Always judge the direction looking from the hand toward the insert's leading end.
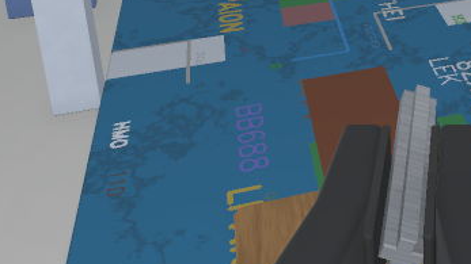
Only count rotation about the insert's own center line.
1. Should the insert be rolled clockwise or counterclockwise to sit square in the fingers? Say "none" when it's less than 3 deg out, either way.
Counterclockwise
